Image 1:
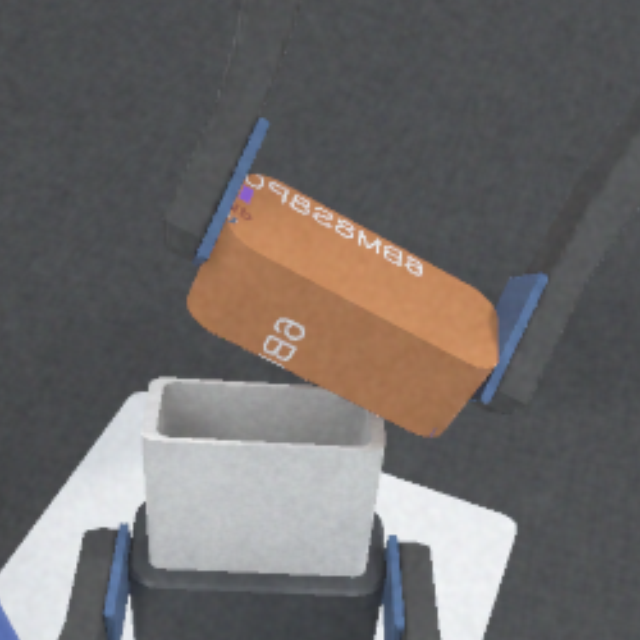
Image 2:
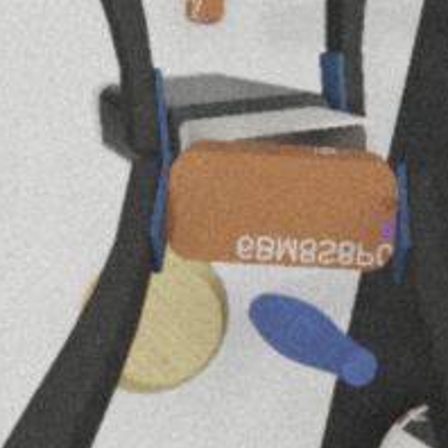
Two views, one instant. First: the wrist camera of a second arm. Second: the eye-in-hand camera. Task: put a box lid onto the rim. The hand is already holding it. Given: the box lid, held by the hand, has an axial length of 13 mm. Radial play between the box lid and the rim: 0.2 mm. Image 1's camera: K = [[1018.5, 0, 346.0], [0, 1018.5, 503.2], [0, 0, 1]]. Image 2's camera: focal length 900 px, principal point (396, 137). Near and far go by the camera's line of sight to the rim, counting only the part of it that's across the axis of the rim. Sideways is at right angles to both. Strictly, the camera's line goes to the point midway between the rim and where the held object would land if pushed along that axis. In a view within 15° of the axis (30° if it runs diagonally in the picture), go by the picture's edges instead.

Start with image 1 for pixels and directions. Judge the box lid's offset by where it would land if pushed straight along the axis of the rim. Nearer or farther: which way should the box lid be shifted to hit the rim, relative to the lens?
Nearer
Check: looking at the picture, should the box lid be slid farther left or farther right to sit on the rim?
Farther left
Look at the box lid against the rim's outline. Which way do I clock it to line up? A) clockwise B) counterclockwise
B
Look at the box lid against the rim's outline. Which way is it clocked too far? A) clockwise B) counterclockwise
A
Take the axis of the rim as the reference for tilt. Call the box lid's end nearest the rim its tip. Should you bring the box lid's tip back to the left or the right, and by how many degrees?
The right, 23°
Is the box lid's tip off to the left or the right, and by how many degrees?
The left, 23°
